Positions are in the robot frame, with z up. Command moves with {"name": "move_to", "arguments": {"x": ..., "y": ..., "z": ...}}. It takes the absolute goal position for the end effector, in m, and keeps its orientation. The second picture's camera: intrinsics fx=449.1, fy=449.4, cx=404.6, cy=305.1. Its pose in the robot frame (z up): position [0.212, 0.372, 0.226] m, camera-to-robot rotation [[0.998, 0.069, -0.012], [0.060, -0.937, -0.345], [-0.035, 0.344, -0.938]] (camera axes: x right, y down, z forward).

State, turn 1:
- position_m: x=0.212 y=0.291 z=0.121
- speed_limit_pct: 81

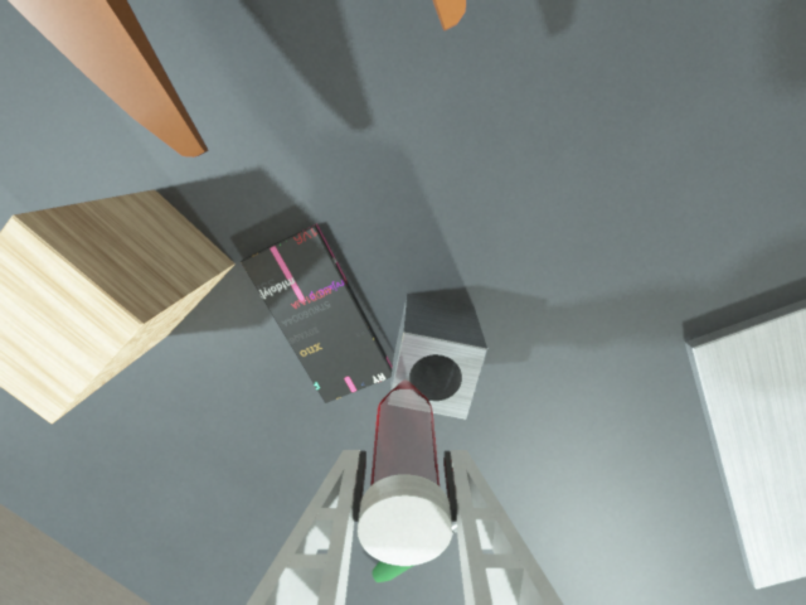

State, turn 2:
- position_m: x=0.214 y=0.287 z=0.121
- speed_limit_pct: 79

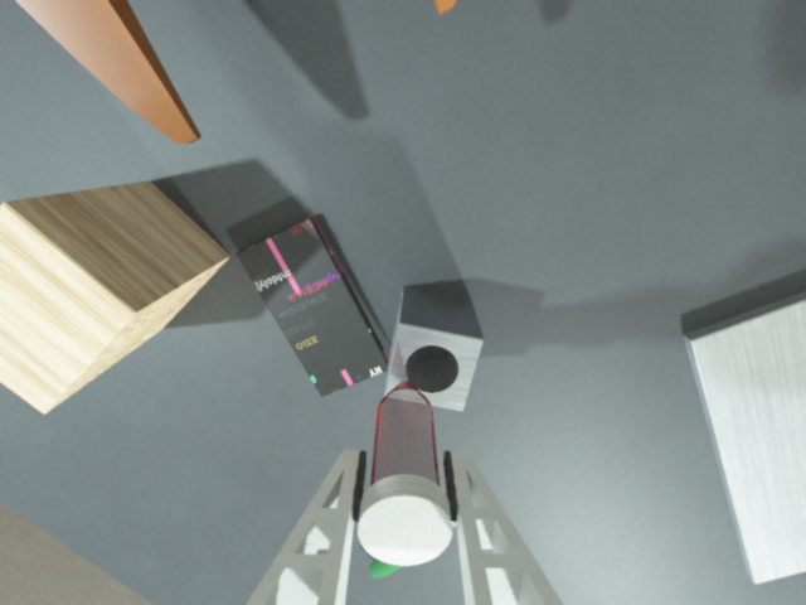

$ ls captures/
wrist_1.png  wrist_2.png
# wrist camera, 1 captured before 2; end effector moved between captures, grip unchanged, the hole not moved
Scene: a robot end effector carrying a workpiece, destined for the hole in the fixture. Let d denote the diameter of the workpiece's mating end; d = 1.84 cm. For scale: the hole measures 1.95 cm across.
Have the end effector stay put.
{"name": "move_to", "arguments": {"x": 0.214, "y": 0.287, "z": 0.121}}
